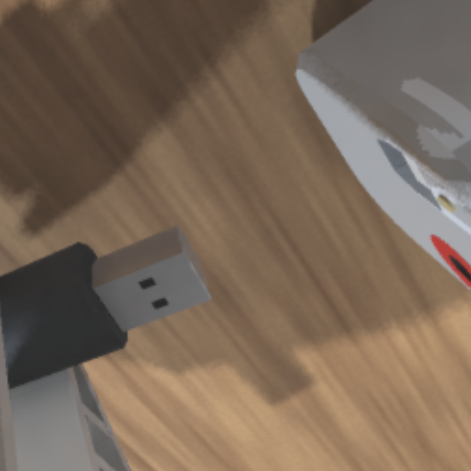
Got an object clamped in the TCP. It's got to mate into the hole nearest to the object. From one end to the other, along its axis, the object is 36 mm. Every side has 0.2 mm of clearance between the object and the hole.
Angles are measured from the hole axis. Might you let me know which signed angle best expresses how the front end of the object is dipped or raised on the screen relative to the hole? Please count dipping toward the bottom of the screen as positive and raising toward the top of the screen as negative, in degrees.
+11°

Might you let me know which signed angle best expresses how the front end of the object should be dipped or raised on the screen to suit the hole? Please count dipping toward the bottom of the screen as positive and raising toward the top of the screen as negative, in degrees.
-11°

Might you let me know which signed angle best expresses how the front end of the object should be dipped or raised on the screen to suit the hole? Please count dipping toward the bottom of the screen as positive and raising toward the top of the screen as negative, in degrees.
-11°

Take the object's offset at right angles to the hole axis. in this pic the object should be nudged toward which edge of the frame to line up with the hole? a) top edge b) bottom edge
b

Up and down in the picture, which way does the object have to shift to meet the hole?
Down
